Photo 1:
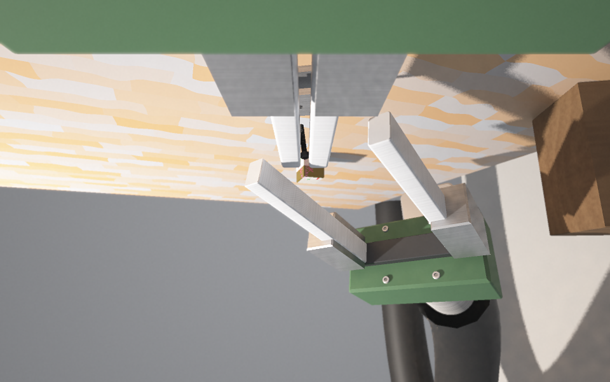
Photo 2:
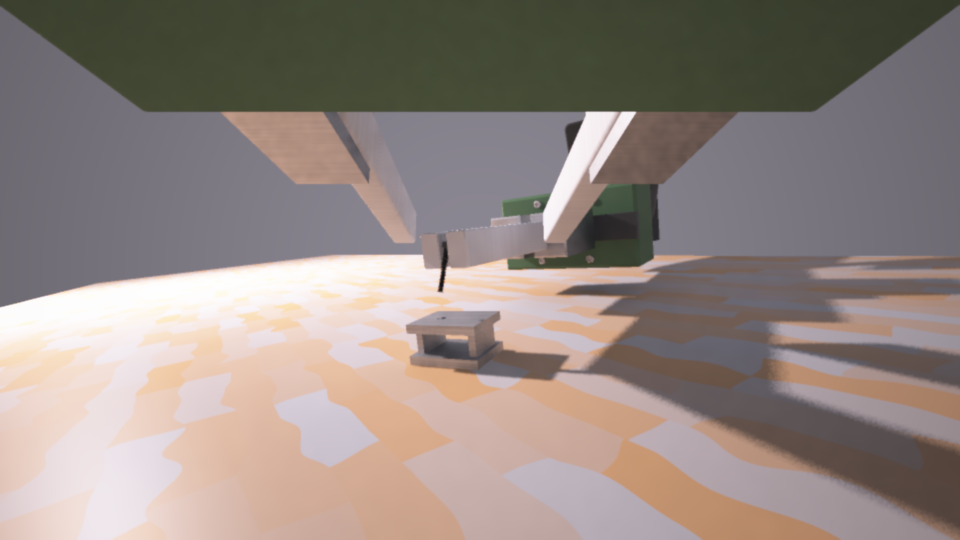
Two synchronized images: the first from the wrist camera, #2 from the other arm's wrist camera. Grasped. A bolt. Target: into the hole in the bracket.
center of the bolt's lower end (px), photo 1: [301, 125]
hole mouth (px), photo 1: [300, 107]
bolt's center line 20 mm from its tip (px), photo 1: [304, 155]
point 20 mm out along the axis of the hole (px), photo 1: [299, 141]
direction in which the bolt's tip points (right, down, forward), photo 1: [-0.10, -0.87, 0.48]
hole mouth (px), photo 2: [441, 318]
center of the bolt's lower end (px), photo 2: [440, 292]
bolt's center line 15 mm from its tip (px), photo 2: [445, 256]
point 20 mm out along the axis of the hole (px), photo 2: [436, 271]
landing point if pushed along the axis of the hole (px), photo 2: [443, 318]
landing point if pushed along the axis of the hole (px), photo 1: [301, 106]

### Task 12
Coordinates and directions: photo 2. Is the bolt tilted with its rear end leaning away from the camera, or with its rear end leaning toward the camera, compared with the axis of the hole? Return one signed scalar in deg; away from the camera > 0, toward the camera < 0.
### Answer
8

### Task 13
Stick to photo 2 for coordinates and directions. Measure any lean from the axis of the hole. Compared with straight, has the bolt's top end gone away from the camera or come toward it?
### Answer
Away

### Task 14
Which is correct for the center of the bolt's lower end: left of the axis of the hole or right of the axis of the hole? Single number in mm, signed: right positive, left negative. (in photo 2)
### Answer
1

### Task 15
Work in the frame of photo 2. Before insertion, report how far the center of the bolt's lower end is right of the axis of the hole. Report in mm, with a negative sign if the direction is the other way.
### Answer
1

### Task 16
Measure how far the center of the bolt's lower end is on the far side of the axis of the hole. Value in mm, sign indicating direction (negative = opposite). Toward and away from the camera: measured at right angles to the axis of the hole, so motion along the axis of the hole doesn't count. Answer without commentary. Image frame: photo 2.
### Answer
0

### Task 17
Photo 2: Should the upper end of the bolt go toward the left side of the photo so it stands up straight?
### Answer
Yes

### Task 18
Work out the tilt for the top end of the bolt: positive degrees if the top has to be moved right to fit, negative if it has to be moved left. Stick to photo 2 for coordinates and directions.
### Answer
-15°
